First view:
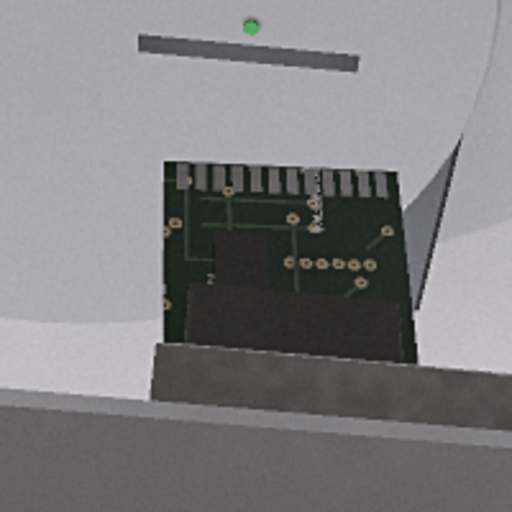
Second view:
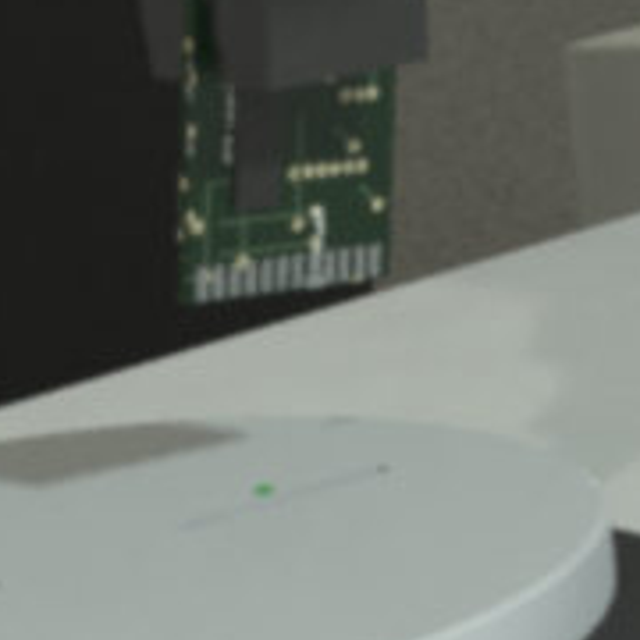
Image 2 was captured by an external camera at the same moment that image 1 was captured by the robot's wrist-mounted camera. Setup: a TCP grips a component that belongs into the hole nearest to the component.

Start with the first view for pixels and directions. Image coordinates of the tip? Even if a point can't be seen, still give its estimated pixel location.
(281, 169)
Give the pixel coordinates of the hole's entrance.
(249, 53)
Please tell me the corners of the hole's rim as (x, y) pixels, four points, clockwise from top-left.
(137, 34), (360, 55), (357, 72), (137, 52)
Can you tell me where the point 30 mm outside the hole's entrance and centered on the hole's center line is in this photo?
(236, 230)
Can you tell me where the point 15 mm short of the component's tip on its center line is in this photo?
(287, 281)
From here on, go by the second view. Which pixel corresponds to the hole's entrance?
(285, 497)
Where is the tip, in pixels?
(285, 289)
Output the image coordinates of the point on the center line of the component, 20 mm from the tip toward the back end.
(290, 109)
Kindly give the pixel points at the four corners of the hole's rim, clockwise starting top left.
(172, 526), (379, 465), (393, 468), (186, 530)
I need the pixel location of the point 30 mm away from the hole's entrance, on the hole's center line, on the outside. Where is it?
(252, 227)
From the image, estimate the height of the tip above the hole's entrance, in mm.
22.0 mm
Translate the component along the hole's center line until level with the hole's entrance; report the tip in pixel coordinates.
(309, 484)
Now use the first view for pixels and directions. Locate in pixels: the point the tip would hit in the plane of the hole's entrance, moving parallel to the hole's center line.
(287, 44)
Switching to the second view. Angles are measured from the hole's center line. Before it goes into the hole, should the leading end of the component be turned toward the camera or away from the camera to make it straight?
toward
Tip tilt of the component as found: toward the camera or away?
As found, the tip is tilted 4° away from the camera.
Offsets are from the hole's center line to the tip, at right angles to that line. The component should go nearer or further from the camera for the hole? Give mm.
Nearer, 4.2 mm.
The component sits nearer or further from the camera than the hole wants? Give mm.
Further, 4.2 mm.
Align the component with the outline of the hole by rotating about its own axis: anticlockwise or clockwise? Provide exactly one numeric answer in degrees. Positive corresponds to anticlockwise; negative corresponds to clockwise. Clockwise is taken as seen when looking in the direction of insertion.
2
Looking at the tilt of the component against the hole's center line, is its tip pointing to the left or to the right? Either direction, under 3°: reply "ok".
Left
